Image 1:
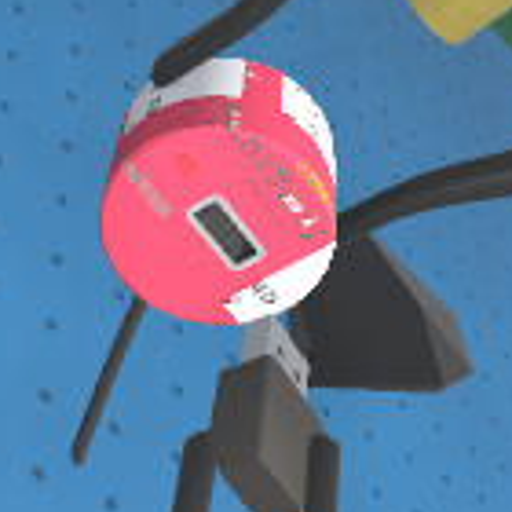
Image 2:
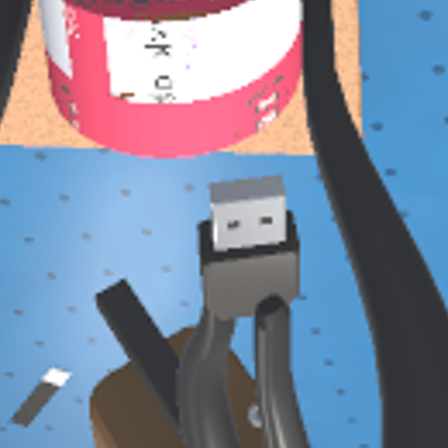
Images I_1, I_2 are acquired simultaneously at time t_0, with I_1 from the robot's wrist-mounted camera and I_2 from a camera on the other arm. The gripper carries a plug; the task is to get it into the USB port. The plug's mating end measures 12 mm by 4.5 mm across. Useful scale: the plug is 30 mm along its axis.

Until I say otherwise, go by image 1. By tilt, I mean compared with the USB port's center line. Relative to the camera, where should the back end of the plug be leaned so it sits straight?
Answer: Toward the camera
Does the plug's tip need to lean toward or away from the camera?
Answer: It needs to lean away from the camera.
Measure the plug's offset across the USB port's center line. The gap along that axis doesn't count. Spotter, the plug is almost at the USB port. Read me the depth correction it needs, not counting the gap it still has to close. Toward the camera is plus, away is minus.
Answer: +5.1 mm
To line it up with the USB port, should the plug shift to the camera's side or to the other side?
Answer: the camera's side
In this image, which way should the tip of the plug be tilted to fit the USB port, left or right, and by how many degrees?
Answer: Left, 3 degrees
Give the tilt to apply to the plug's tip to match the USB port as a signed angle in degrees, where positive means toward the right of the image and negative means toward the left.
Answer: -3°
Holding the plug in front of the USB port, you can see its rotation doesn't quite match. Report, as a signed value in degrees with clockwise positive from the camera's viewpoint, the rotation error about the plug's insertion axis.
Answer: +5 degrees
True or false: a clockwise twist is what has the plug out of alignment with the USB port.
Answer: True
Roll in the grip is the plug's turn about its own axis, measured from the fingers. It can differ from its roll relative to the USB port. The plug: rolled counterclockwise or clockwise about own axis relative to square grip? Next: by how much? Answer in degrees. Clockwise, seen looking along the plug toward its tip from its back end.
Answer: counterclockwise, 26°
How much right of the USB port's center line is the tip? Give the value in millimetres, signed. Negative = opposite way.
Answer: 9.4
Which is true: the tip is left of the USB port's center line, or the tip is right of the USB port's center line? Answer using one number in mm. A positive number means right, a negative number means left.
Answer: 9.4
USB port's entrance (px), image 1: [226, 233]
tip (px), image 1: [278, 343]
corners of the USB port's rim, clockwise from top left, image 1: [192, 213], [216, 200], [259, 253], [235, 265]
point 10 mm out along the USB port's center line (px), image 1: [222, 269]
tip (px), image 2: [247, 188]
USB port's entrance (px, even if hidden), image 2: [180, 73]
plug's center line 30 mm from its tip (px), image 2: [249, 299]
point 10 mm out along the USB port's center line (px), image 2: [183, 120]
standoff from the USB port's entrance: 21.3 mm
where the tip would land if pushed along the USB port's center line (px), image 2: [244, 89]
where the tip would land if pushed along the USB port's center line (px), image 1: [281, 263]
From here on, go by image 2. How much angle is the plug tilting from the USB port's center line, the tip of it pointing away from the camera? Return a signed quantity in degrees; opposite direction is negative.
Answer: -4
